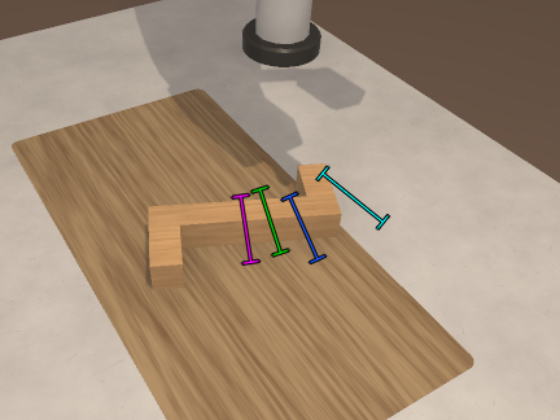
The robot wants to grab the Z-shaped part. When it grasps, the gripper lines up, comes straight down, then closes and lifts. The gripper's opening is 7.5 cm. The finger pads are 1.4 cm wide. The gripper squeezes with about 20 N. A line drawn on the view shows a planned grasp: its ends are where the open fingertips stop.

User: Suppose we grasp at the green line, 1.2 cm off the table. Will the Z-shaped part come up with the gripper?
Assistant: Yes.
